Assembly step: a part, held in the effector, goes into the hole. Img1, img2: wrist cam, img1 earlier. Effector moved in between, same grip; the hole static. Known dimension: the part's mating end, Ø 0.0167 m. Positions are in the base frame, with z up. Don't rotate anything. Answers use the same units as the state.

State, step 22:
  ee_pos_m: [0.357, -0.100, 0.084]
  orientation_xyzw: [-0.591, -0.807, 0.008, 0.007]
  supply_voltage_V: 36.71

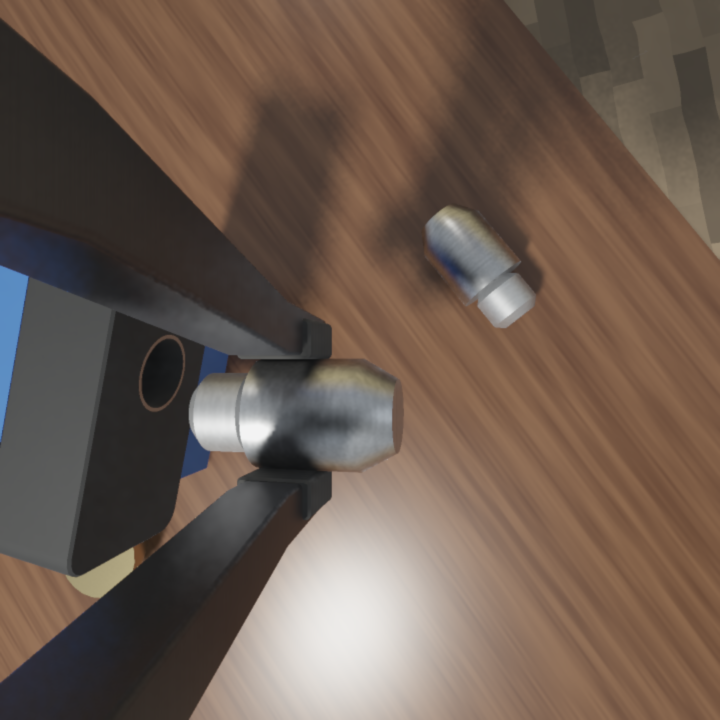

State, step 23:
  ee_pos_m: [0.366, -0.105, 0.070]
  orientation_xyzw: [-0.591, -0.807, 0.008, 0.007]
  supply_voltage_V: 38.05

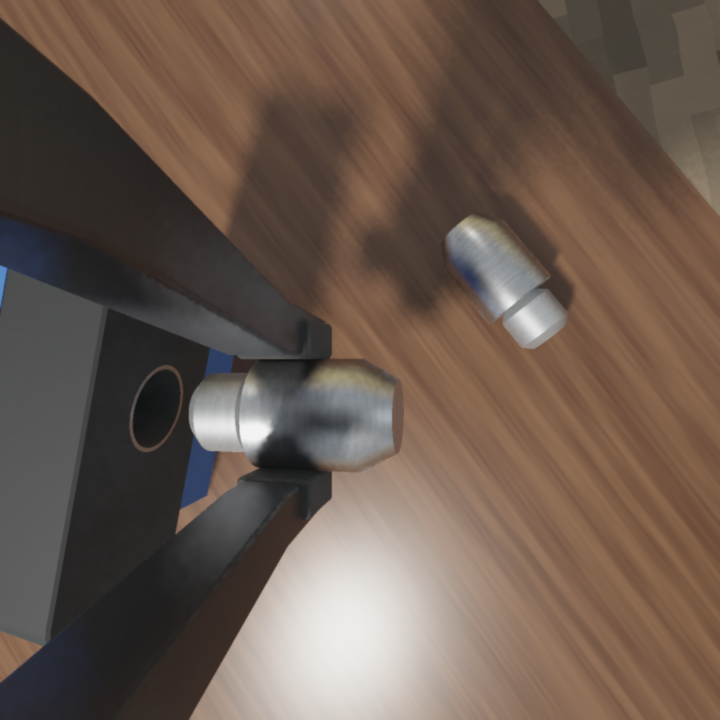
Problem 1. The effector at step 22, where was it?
[0.357, -0.100, 0.084]
